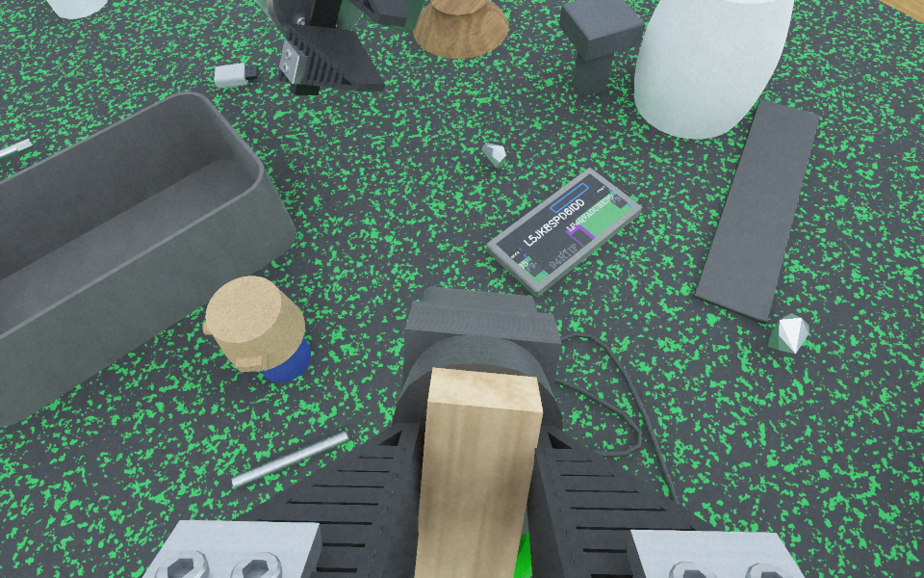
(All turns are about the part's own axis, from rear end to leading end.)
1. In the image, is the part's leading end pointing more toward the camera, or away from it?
away
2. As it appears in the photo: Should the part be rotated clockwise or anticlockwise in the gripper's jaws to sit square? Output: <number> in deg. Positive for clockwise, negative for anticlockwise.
-5.3
